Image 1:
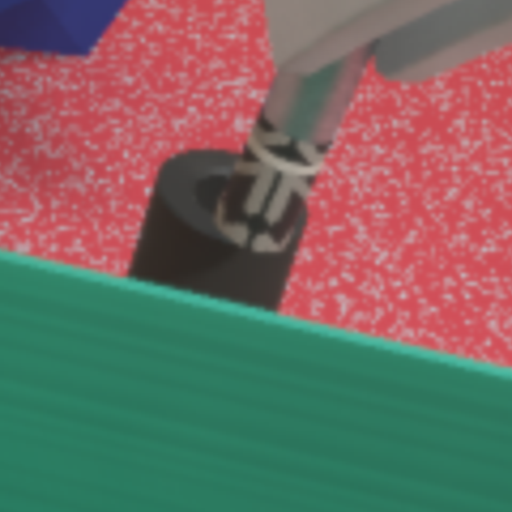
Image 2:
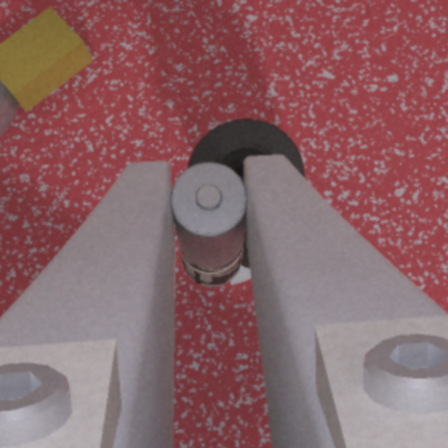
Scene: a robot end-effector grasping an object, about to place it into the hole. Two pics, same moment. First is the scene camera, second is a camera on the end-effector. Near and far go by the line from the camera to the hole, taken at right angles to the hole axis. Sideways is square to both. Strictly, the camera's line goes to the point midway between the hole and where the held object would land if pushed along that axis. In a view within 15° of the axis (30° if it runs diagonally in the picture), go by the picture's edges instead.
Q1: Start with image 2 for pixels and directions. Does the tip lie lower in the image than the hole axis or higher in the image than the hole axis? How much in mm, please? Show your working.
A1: Tip at (212,257), hole at (245,174)
Gap along the axis ≈ 7.1 mm
Pushed straight in, it lands at (216,264)
Its miss has a component of 89.7 px toward the bottom of the picture
Scale that way ≈ 5.32 px/mm
Offset = 89.7 / 5.32 = 16.9 mm
Answer: lower, 16.9 mm
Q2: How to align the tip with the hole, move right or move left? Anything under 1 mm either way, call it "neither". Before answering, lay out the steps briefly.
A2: Tip at (212,257), hole at (245,174)
Gap along the axis ≈ 7.1 mm
Pushed straight in, it lands at (216,264)
Its miss has a component of 26.3 px left
Scale that way ≈ 5.42 px/mm
Offset = 26.3 / 5.42 = 4.9 mm
Answer: right
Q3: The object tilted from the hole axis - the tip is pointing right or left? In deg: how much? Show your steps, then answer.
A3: Tip at (212,257)
30 mm back along its center line: (210,220)
If it were straight, that would be at (187,223)
The difference has a component of 22.2 px right
At about 6.72 px/mm, that's 22.2 / 6.72 = 3.3 mm
Its back end leans asin(3.3 / 30) = 6° that way, so its tip points left
Answer: left, 6°
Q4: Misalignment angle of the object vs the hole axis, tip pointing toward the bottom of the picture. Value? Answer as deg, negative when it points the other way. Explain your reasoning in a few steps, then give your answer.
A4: Tip at (212,257)
30 mm back along its center line: (210,220)
If it were straight, that would be at (187,223)
The difference has a component of 2.9 px toward the top of the picture
At about 6.61 px/mm, that's 2.9 / 6.61 = 0.4 mm
Its back end leans asin(0.4 / 30) = 1° that way, so its tip points toward the bottom of the picture
Answer: 1
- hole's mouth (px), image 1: (232,194)
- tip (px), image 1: (250,230)
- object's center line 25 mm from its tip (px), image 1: (314,85)
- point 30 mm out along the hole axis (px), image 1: (286,25)
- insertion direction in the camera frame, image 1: [-0.14, 0.85, 0.51]
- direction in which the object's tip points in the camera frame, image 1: [-0.24, 0.85, 0.47]
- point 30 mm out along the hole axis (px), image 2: (227,128)
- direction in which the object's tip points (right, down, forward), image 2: [-0.09, 0.26, 0.96]
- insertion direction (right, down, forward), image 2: [0.02, 0.25, 0.97]
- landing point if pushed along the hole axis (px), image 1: (237,270)
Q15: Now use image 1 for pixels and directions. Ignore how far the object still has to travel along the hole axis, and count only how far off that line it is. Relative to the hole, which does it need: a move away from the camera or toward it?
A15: away
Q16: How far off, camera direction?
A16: 17.1 mm too close to the camera.
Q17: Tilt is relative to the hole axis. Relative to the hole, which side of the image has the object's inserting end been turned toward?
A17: Left
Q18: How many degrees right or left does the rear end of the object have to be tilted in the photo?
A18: 5° left.
